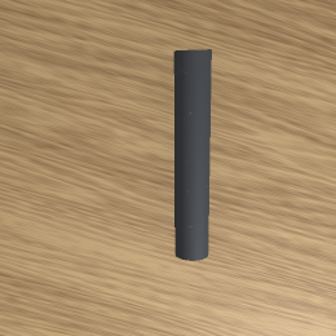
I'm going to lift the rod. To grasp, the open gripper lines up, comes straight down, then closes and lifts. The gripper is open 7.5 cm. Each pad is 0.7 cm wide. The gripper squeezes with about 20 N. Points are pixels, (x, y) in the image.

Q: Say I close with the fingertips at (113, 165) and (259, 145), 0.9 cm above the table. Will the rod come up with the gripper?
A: Yes.
